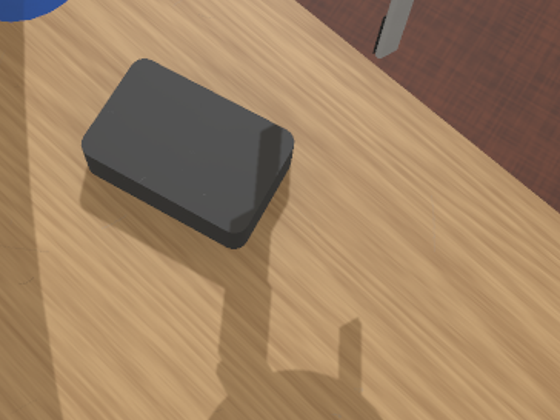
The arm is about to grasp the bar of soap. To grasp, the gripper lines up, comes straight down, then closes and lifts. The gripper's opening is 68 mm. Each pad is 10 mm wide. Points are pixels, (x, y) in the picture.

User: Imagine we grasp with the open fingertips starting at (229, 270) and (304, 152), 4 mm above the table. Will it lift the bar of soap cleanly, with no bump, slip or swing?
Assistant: No
